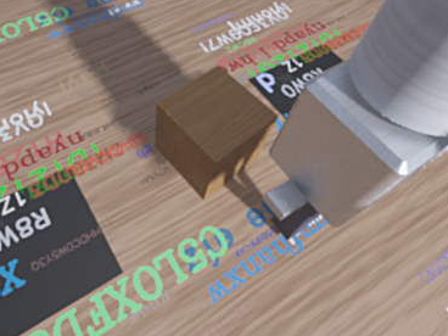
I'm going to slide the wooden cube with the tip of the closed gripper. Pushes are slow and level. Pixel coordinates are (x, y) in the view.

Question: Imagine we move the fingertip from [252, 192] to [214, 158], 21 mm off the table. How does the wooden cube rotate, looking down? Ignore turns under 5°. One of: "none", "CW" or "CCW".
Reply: CW
